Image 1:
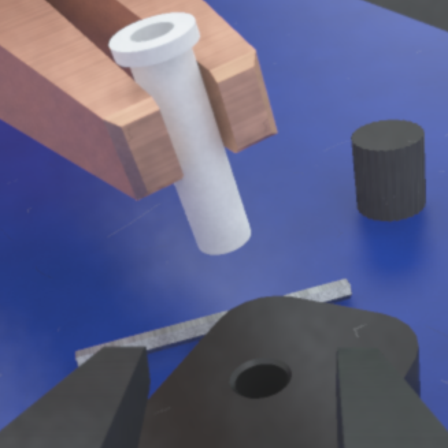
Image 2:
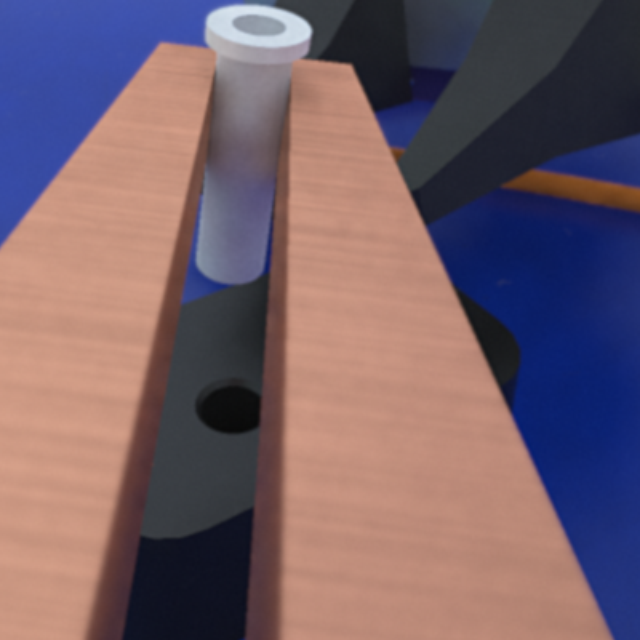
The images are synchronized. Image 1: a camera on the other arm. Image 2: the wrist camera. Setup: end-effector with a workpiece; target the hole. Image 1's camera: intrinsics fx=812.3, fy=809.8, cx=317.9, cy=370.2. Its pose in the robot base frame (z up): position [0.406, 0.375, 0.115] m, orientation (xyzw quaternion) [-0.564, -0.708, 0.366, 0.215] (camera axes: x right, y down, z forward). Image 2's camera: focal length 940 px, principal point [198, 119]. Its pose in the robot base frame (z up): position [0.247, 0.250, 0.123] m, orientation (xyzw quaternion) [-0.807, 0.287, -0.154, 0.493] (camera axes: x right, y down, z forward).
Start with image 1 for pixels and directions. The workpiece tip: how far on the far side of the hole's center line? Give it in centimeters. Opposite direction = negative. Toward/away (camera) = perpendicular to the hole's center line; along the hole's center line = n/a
0.3

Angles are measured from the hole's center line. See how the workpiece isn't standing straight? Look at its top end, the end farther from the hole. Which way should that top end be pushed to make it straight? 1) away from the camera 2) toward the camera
1

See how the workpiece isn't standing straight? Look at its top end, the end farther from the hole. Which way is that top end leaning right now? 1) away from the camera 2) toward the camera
2

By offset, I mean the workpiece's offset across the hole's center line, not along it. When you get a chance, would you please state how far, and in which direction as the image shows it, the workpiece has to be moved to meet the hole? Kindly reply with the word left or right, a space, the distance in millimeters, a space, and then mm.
right 1 mm

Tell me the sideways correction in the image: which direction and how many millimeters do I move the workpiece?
Right, 1 mm

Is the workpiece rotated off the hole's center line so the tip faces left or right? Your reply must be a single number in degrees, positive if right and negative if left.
6

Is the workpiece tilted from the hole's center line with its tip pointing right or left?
right
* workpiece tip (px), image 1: [224, 238]
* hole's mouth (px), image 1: [260, 377]
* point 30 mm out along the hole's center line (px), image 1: [229, 226]
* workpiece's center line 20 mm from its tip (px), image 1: [182, 119]
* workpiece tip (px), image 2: [229, 262]
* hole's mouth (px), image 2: [233, 405]
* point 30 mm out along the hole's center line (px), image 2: [229, 229]
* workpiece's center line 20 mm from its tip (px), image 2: [246, 123]
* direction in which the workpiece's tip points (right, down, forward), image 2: [-0.08, 0.88, 0.48]
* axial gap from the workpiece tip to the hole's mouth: 2.7 cm
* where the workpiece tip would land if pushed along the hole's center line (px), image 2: [233, 419]
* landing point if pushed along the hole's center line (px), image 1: [252, 370]

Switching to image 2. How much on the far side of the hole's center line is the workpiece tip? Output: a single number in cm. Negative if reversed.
-0.3

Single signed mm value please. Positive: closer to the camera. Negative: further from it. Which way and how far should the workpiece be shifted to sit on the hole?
-3
